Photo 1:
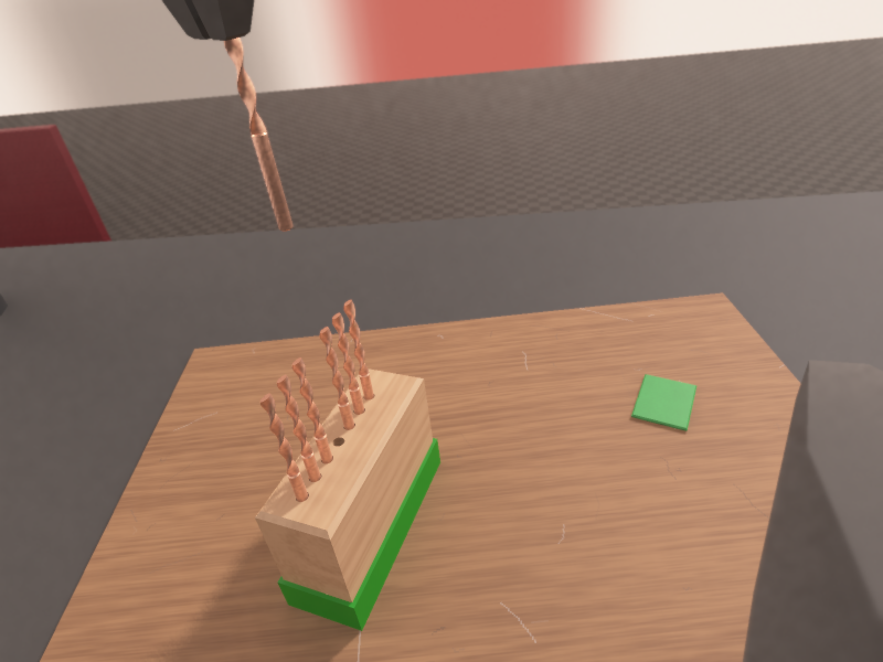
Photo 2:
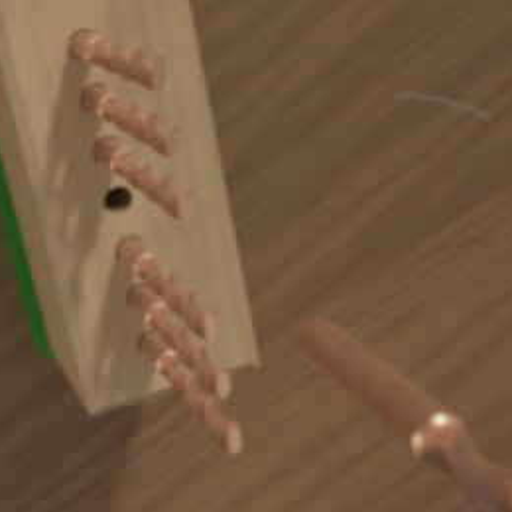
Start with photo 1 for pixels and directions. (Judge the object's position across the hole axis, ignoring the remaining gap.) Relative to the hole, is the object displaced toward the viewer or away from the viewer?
Away from the viewer
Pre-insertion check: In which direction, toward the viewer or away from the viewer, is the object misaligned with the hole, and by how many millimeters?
Away from the viewer, 2 mm
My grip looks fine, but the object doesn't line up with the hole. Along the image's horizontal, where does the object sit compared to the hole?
To the right of it.
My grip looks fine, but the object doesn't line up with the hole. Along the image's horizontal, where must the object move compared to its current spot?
To the left of it.
